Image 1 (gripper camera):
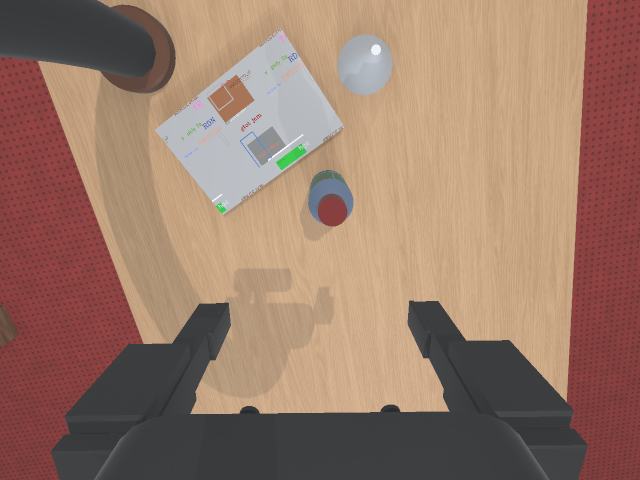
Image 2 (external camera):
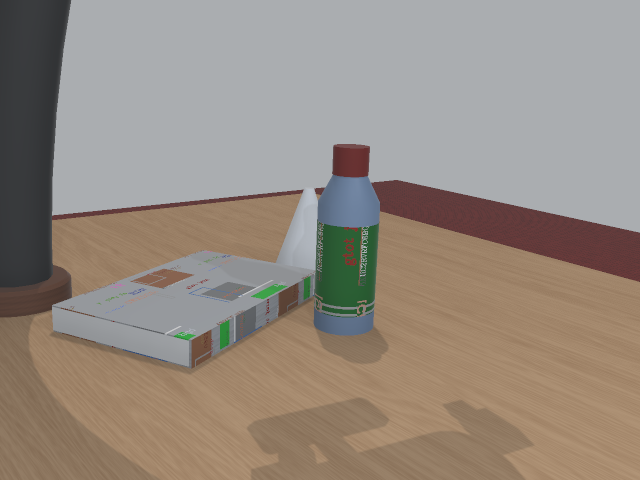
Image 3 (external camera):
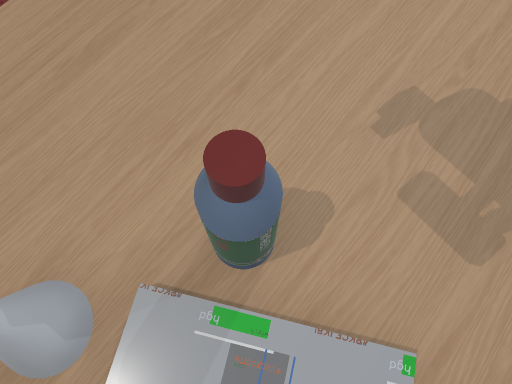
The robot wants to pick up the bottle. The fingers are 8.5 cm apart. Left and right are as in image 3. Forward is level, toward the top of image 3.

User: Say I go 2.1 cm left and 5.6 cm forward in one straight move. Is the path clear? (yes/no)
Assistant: yes
